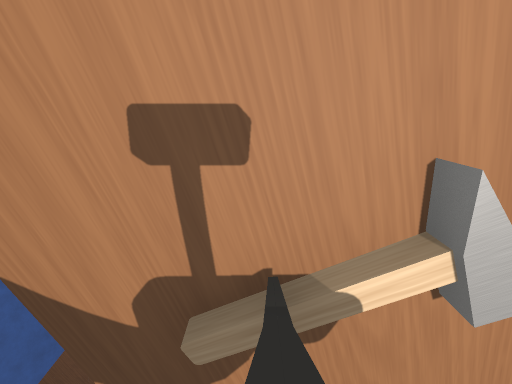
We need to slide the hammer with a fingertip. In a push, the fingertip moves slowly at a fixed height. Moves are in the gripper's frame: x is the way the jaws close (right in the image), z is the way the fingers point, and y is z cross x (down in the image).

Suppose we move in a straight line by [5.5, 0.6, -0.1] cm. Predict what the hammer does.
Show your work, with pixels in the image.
The push goes from [272, 282] to [356, 288].
In the image, it goes mostly right.
The center of mass is at [450, 260]. Projected to the push's height, it's at [444, 256].
The push's line passes below the center of mass.
Pushing right, below the center of mass, turns it counterclockwise.
Answer: It slides, and turns counterclockwise by about 20° (seen from above).
